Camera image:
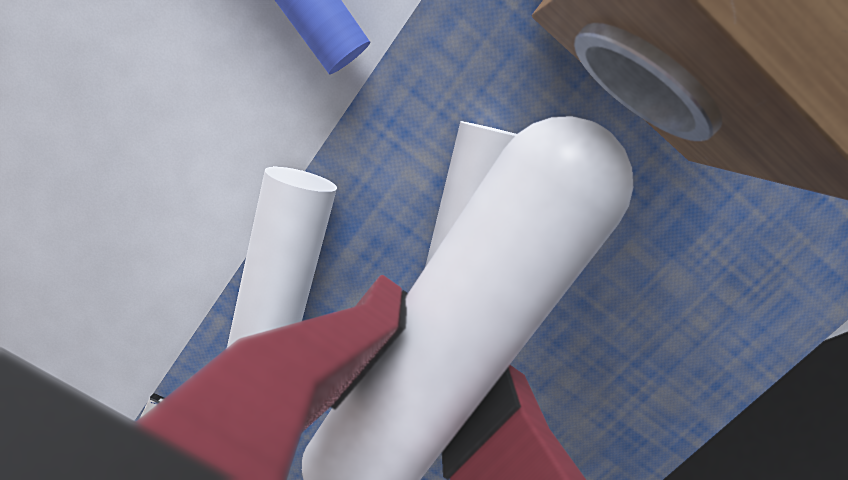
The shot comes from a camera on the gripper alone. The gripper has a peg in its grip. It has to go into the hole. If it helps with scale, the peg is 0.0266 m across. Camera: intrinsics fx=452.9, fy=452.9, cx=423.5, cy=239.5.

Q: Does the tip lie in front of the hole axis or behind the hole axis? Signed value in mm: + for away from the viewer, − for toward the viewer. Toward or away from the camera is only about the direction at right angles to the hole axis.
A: -8.8
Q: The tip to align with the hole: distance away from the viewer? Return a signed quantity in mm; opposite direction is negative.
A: 8.8
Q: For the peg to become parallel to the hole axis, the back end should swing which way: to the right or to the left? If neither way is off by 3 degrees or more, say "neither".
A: left
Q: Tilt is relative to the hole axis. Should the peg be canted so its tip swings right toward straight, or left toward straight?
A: Right
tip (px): (600, 128)
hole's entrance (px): (637, 90)
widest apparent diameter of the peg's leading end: 28 px
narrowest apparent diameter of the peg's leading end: 4 px
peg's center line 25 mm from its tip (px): (525, 234)
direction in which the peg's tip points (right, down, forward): [0.53, -0.81, -0.25]
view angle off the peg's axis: 82 degrees
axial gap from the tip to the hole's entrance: 11.5 mm
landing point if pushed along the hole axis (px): (644, 78)
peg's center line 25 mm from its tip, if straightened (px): (514, 226)
